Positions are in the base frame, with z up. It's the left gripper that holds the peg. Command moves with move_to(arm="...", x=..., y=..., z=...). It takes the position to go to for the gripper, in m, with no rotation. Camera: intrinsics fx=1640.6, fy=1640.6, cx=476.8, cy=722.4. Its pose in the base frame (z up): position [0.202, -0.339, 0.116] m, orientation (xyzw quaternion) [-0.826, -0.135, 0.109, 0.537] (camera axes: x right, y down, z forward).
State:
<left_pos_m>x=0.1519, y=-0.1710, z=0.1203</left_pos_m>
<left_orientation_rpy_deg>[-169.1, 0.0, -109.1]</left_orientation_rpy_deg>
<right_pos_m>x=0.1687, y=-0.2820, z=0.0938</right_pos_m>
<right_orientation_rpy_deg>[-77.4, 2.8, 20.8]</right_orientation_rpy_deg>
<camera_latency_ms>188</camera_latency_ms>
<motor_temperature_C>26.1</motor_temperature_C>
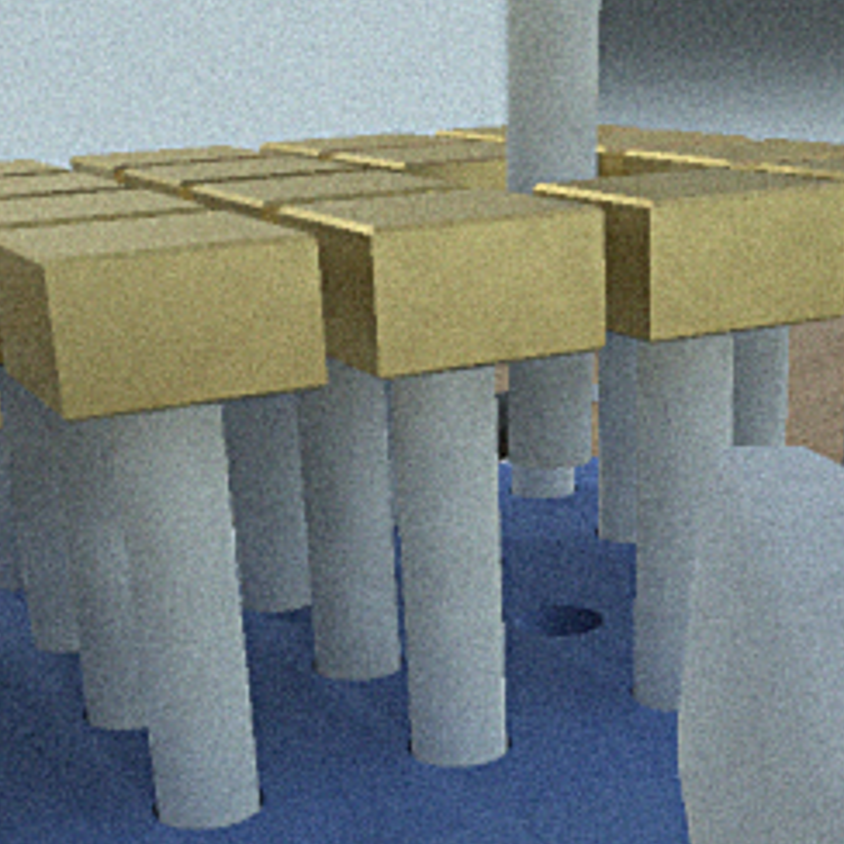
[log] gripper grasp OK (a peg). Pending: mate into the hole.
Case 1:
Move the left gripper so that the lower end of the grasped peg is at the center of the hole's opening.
move_to(arm="left", x=0.1523, y=-0.1693, z=0.1006)
